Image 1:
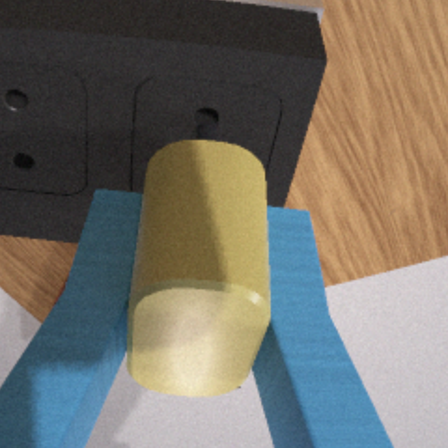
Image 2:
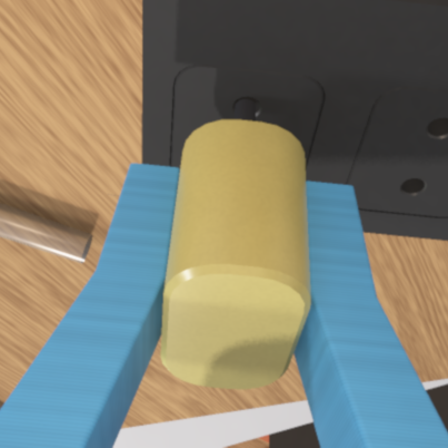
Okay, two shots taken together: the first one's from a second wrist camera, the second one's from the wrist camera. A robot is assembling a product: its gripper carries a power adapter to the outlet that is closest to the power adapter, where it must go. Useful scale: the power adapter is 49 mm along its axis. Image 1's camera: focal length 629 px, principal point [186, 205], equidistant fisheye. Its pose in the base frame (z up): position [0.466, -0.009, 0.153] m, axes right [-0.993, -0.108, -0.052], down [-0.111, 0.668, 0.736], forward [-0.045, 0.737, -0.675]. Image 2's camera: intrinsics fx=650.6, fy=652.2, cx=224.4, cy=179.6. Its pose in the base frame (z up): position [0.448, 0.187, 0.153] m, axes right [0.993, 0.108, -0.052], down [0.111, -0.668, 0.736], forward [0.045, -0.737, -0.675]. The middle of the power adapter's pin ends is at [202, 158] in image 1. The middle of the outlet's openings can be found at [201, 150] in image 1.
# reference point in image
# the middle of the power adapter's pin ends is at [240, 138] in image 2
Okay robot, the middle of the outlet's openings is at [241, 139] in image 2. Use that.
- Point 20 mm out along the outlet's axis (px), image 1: [198, 216]
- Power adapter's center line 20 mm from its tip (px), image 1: [199, 225]
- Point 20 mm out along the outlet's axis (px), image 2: [238, 208]
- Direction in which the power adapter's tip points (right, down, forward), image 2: [0.05, -0.74, 0.67]
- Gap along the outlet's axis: 1.1 mm
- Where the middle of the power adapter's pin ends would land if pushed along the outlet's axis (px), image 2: [240, 134]
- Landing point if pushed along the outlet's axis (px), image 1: [202, 155]
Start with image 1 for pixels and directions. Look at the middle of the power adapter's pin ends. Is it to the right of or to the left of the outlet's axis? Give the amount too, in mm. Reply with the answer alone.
0.3 mm right
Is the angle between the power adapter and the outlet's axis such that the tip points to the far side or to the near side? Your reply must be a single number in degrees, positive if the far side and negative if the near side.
0
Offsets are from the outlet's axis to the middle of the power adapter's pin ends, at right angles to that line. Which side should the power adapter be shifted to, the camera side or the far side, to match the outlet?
The camera side, 1.5 mm.
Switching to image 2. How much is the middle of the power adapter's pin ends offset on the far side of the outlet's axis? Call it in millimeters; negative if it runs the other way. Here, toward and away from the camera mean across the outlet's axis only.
-1.5
